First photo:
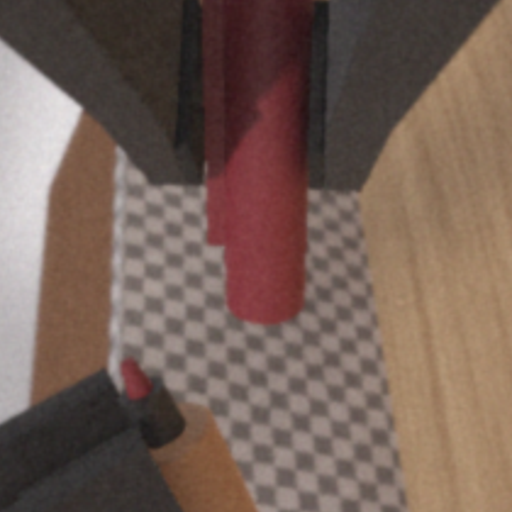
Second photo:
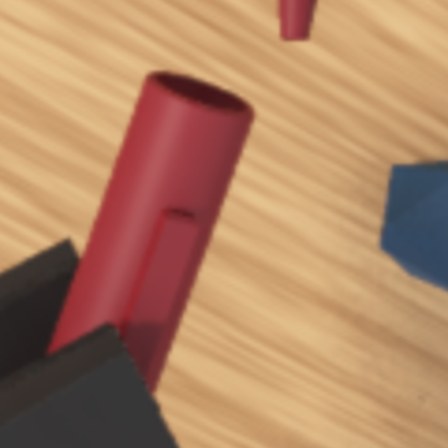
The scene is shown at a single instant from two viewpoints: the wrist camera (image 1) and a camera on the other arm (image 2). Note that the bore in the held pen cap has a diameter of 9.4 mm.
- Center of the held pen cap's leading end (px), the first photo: (265, 301)
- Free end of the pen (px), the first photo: (126, 361)
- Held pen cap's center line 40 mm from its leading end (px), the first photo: (267, 42)
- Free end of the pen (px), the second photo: (294, 39)
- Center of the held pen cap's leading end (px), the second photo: (201, 92)
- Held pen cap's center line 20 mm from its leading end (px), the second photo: (133, 282)
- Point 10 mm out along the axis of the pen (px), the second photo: (286, 157)
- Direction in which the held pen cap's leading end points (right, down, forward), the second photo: [0.34, -0.93, -0.12]
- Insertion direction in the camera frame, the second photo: [0.06, -0.98, 0.18]
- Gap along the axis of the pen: 3 mm
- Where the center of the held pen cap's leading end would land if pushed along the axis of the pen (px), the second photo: (204, 63)
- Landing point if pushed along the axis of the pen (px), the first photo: (272, 317)
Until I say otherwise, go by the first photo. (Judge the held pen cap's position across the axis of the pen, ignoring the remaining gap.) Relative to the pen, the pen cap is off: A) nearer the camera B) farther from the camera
A
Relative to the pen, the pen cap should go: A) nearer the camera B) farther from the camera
B
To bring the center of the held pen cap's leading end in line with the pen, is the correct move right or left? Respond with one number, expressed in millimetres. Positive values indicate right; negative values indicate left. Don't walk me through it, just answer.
-21
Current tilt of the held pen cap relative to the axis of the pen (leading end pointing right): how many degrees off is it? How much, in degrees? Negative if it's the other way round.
-18
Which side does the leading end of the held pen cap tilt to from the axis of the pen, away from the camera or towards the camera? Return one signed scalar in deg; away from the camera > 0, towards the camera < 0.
16
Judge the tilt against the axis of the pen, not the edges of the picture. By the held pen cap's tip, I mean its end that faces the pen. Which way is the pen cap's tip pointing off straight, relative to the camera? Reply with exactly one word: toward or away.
away
